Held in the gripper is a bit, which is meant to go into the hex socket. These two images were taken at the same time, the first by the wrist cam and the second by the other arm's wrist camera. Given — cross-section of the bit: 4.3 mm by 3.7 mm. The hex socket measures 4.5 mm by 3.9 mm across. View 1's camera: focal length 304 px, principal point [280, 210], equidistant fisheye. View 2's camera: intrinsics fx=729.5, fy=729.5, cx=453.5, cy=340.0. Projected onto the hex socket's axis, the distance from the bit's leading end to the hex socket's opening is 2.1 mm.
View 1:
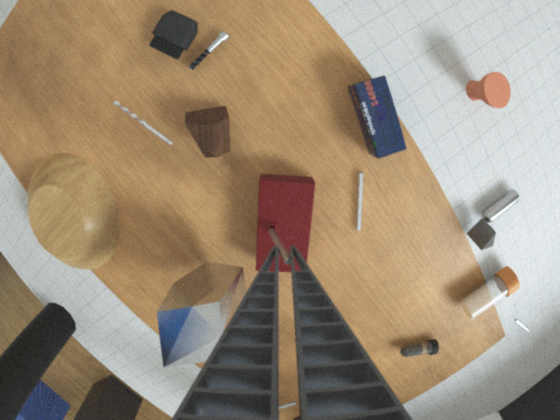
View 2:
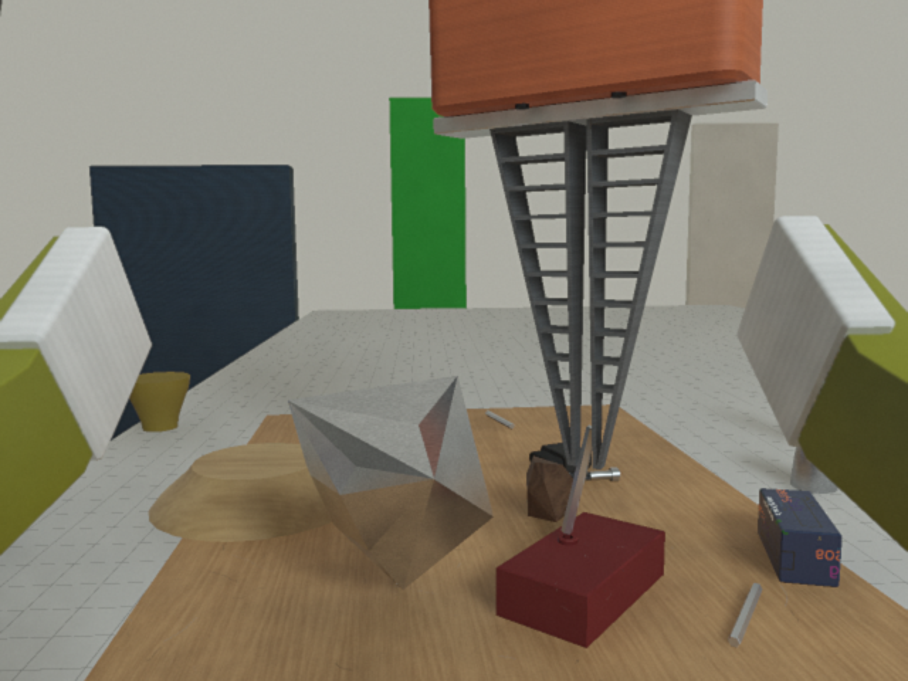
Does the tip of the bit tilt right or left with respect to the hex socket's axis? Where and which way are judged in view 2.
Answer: Left
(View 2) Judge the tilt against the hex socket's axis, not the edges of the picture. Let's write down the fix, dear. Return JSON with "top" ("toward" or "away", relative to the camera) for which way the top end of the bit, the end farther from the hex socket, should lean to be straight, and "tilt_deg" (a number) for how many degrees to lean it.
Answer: {"top": "away", "tilt_deg": 6}
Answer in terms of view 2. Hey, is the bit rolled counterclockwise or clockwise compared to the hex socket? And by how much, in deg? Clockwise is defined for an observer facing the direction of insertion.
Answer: Unclear from this view: somewhere between 26° clockwise and 13° counterclockwise. I'd look again from closer, or from another side.
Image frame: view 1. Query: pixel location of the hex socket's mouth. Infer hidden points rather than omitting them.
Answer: [272, 228]
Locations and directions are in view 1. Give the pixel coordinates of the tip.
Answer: [271, 230]
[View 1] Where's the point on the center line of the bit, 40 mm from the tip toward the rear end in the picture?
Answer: [286, 258]
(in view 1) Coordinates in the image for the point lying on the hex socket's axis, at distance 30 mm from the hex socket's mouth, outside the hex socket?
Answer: [271, 247]
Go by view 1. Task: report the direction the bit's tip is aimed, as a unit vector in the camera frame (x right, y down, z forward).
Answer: [-0.24, -0.33, 0.92]
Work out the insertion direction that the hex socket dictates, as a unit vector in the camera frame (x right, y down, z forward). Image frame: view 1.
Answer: [0.00, -0.32, 0.95]
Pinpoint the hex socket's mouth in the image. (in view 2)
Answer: [567, 536]
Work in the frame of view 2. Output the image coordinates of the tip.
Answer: [566, 531]
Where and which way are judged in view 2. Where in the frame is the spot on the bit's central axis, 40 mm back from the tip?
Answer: [589, 437]
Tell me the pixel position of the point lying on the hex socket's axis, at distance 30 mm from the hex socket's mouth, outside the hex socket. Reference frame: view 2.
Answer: [568, 461]
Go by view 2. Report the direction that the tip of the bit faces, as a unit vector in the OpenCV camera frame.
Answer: [-0.17, 0.95, 0.27]
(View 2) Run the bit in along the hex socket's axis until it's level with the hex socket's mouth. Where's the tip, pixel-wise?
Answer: [566, 536]
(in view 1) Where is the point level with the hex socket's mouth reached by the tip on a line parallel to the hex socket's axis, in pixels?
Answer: [271, 228]
